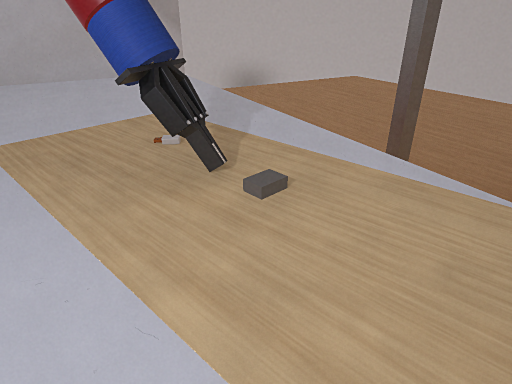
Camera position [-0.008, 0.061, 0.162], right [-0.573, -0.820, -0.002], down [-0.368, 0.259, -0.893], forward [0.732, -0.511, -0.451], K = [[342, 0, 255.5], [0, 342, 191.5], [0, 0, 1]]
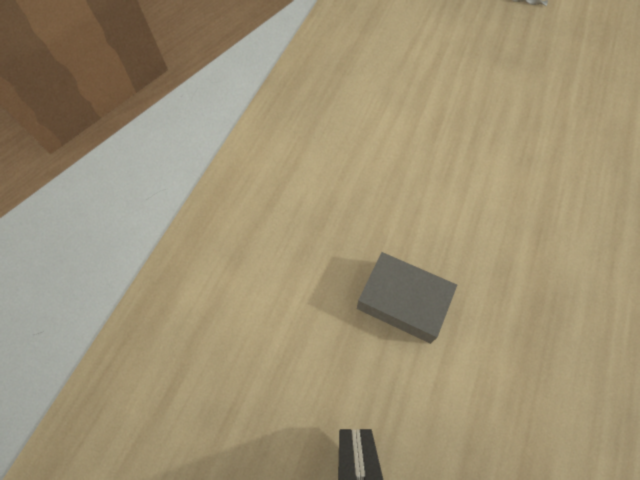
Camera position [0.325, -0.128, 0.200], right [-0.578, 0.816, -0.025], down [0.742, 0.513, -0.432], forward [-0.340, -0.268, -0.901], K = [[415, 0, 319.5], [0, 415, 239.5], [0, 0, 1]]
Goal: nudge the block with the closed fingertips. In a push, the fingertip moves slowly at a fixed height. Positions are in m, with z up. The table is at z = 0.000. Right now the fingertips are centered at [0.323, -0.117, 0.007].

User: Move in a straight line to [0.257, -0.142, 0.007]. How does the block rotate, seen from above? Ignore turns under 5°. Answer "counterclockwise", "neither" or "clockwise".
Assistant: clockwise

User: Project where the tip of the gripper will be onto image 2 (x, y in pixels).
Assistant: [387, 294]

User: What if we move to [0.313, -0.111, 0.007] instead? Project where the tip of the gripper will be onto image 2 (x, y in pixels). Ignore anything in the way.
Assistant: [381, 440]

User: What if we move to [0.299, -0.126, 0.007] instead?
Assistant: [368, 388]

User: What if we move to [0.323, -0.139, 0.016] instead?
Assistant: [310, 418]

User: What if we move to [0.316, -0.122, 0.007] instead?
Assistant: [354, 428]
